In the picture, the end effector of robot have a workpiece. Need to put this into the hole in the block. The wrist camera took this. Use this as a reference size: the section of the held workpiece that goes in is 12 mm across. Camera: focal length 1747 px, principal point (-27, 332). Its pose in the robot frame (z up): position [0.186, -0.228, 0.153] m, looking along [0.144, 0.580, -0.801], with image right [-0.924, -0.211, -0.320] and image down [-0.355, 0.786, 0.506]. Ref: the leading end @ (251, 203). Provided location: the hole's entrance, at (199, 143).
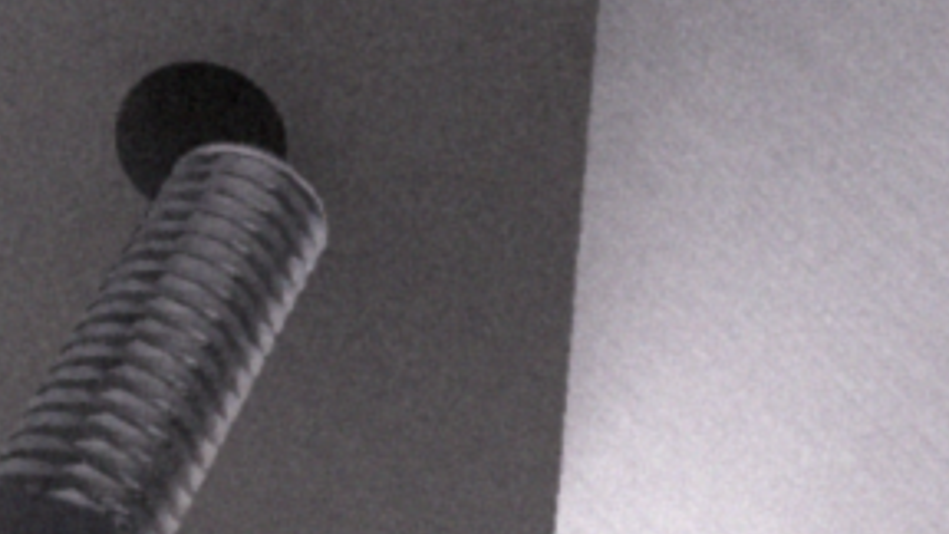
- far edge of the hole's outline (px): (168, 212)
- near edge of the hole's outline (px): (233, 69)
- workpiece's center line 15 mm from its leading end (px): (163, 357)
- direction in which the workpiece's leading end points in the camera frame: [0.46, -0.70, 0.54]
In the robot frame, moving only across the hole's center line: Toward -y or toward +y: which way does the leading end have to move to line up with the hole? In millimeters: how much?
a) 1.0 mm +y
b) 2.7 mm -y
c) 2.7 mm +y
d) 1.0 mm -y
d
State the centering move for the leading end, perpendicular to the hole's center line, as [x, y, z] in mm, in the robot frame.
[5.0, -1.0, 0.0]
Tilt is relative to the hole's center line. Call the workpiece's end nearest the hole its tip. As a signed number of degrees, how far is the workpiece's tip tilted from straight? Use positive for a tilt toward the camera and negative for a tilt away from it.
+20°
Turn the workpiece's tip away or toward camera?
away
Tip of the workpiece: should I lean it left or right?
Left.
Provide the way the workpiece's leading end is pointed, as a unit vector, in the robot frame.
[-0.10, -0.34, -0.94]
